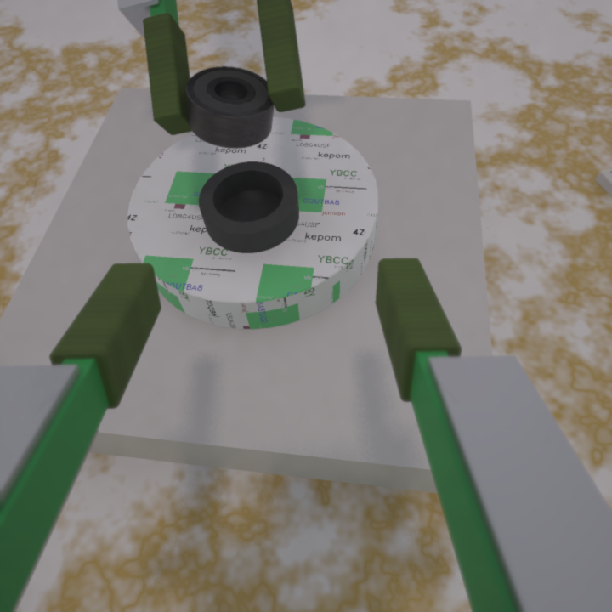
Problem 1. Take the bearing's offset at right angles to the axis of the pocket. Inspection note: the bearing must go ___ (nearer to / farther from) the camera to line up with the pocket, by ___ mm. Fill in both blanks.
Farther from, 4.0 mm
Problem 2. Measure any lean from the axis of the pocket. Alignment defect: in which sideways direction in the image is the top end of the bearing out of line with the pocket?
Right
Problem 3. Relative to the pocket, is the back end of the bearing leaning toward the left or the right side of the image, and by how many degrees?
Toward the right side, 11 degrees
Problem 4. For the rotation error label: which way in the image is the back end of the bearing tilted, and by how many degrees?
Right, 11°
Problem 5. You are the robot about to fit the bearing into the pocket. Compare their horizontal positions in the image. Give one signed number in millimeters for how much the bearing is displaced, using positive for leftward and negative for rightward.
+1.0 mm
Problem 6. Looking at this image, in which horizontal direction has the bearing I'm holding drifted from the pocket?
To the left.
